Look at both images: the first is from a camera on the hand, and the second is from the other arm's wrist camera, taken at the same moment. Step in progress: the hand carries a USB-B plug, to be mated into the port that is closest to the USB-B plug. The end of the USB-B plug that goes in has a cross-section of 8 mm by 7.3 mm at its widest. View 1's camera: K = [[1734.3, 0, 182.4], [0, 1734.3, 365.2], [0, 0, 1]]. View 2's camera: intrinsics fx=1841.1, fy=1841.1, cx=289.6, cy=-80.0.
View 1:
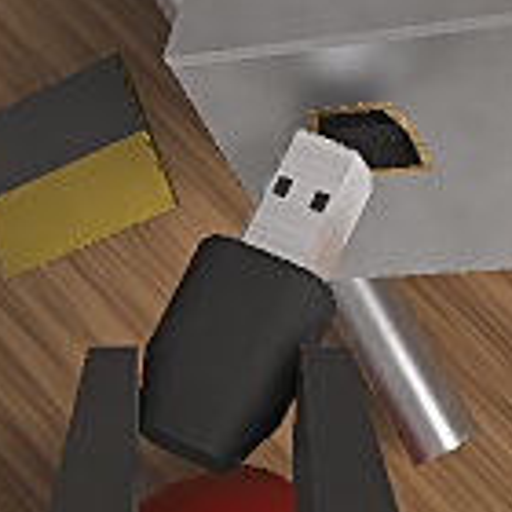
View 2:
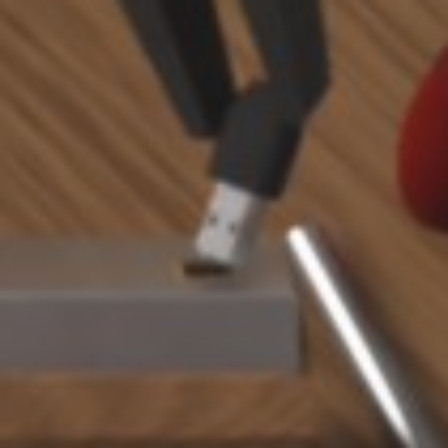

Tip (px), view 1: (330, 156)
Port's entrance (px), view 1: (364, 141)
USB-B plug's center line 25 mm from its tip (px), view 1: (205, 402)
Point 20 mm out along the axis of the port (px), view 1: (322, 325)
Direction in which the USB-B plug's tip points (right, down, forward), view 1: [0.44, -0.87, 0.23]
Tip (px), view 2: (219, 256)
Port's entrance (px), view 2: (206, 270)
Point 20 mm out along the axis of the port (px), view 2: (207, 152)
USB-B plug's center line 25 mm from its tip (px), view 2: (268, 113)
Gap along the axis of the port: 3.0 mm
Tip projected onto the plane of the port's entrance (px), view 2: (218, 273)
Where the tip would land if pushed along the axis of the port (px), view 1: (336, 130)
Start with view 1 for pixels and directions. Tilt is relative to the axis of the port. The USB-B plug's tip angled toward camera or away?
toward
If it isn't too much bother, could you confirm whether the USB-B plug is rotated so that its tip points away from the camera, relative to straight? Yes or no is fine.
No
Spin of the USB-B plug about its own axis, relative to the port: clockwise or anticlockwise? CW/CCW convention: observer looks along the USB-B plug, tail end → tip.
Clockwise
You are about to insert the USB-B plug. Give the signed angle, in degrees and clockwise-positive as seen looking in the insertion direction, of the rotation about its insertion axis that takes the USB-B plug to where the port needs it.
-23°
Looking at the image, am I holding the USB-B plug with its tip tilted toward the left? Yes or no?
No
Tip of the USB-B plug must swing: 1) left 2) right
1
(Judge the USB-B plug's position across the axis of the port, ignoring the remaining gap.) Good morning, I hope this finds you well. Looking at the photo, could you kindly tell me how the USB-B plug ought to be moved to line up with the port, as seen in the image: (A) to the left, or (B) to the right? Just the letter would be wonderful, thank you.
B
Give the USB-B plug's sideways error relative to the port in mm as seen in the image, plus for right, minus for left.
-2.7 mm
